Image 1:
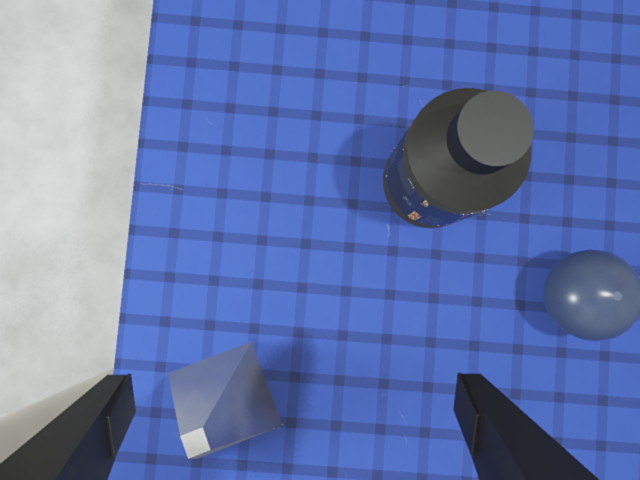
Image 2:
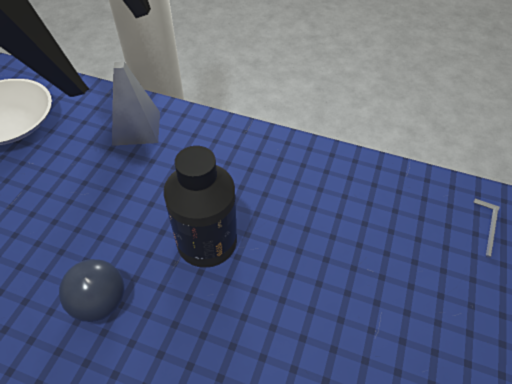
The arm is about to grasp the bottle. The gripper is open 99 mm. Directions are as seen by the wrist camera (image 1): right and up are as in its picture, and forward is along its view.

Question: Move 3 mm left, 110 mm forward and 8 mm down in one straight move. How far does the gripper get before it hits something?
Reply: About 88 mm
